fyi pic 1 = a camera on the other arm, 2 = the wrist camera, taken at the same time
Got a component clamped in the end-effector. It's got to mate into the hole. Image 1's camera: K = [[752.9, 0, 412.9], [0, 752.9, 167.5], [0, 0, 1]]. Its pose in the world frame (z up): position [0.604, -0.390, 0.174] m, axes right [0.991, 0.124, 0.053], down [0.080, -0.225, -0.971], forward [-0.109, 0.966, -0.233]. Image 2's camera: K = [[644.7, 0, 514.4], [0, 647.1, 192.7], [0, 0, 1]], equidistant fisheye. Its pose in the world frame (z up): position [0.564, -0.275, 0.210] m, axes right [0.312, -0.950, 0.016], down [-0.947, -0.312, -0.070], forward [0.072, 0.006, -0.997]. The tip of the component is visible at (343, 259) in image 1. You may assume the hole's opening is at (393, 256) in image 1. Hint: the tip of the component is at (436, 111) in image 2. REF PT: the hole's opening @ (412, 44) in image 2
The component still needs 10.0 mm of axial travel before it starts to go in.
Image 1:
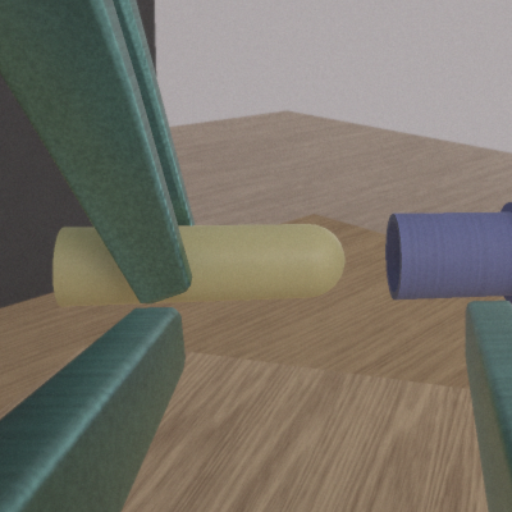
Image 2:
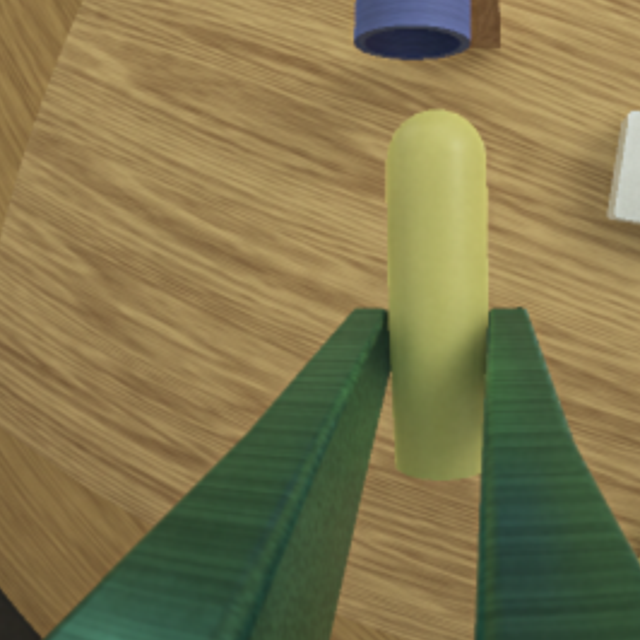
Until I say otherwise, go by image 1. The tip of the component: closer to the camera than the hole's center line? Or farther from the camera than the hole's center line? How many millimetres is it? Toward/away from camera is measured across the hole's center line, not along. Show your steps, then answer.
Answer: Image 1: tip at (343, 259), hole at (393, 256)
Image 2: tip at (436, 111), hole at (412, 44)
Let g be the gap along the axis, d the offset away from image 1's camera, and s the offset downward in image 1
s ≈ 0.4 mm
In image 1 it looks 9.1 mm out along the axis: 0.98 g + 0.19 d = 9.1
In image 2 it looks 3.4 mm across the axis (right is positive): -0.88 d + 0.48 s = 3.4
Solving: g = 10.0 mm, d = -3.6 mm
Answer: Closer, 3.6 mm

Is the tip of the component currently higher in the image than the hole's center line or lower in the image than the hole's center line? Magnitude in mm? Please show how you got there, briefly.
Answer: Tip at (343, 259), hole at (393, 256)
Gap along the axis ≈ 10.0 mm
Pushed straight in, it lands at (396, 258)
Its miss has a component of 2.1 px down in the image
Scale that way ≈ 5.31 px/mm
Offset = 2.1 / 5.31 = 0.4 mm
Answer: Lower, 0.4 mm
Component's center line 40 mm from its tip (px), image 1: (113, 265)
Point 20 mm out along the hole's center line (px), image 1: (287, 259)
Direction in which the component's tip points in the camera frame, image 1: [0.98, 0.00, 0.22]
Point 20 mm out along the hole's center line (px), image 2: (411, 186)
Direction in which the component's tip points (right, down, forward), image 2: [-0.02, -1.00, 0.07]
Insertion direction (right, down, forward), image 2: [-0.02, -1.00, 0.07]
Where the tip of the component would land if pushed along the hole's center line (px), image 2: (436, 41)
